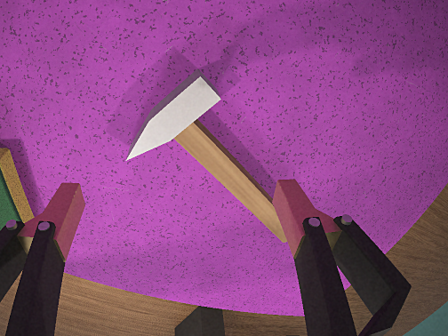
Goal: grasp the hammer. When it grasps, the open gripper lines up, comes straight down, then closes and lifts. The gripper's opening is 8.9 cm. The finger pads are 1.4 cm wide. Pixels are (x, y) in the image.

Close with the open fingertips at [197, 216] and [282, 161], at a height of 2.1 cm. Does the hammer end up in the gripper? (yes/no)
no
